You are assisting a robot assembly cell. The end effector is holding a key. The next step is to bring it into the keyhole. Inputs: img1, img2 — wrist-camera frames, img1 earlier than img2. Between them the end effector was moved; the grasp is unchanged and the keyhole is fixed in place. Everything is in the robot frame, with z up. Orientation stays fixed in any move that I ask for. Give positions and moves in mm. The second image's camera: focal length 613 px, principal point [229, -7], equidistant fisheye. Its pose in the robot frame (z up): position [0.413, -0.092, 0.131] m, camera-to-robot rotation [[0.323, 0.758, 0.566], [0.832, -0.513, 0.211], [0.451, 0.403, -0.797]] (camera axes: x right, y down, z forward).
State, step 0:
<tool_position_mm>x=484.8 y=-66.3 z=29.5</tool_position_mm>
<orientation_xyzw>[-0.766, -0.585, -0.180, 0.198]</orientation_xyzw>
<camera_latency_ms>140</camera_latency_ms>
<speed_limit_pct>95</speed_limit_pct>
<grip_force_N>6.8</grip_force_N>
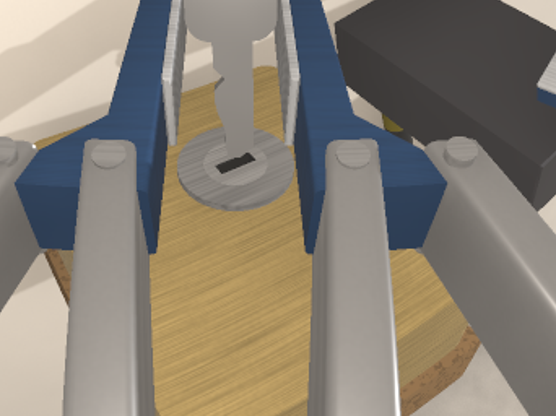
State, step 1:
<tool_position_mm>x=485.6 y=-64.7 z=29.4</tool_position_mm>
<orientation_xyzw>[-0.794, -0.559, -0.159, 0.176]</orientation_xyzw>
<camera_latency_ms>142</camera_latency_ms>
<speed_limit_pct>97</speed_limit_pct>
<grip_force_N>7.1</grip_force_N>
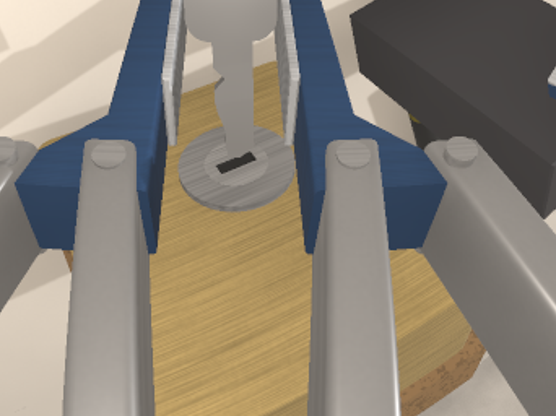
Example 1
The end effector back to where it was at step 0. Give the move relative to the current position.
x=-0.8 y=-1.6 z=0.1
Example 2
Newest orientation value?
[-0.794, -0.559, -0.159, 0.176]
